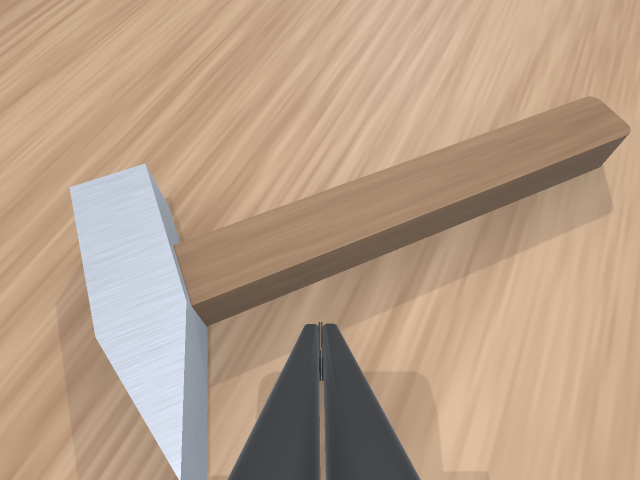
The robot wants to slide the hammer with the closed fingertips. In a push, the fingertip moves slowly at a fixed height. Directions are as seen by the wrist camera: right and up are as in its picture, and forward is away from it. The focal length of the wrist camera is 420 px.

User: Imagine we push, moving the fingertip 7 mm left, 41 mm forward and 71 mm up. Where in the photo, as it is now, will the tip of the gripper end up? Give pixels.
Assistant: (304, 164)

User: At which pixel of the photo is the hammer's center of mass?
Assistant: (178, 278)

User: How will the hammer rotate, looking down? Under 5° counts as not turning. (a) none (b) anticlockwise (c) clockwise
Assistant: b
